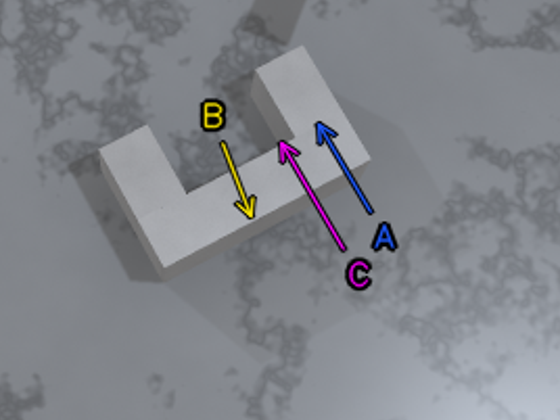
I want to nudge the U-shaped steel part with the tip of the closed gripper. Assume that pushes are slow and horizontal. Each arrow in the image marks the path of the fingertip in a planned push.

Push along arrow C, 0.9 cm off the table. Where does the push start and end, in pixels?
From (343, 249) to (281, 143)

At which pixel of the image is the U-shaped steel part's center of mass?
(238, 175)

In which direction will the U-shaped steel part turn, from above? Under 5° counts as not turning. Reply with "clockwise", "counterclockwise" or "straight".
counterclockwise
